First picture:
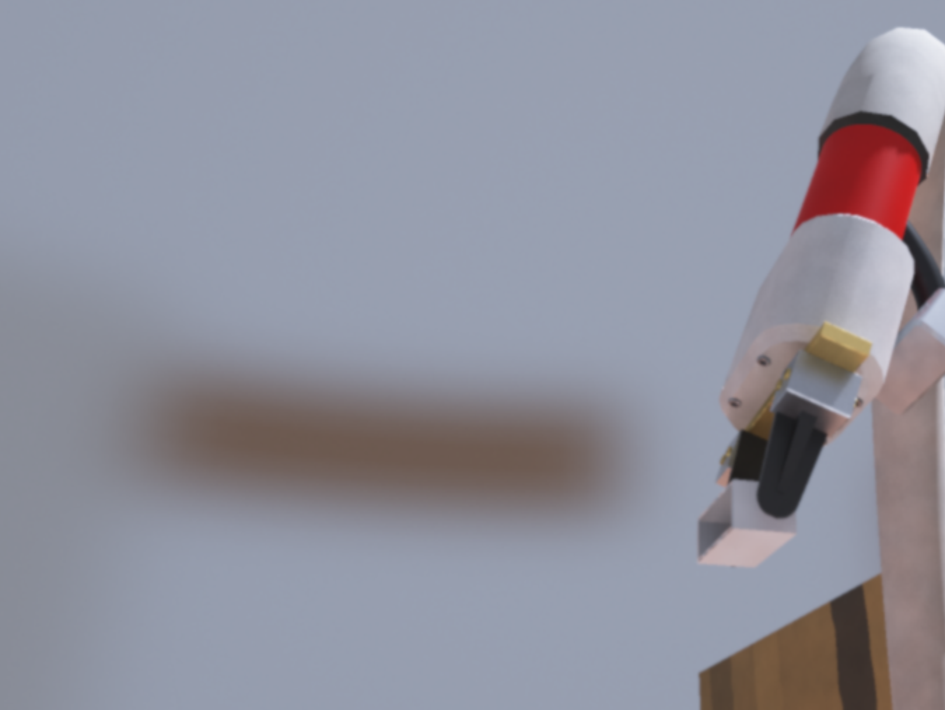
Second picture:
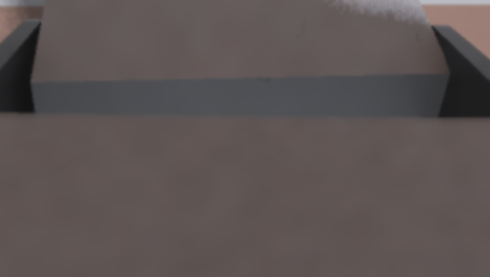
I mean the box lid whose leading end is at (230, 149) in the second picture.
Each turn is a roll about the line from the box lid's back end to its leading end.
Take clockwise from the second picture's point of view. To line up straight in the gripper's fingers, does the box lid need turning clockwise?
Yes
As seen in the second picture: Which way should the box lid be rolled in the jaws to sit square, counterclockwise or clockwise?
Clockwise
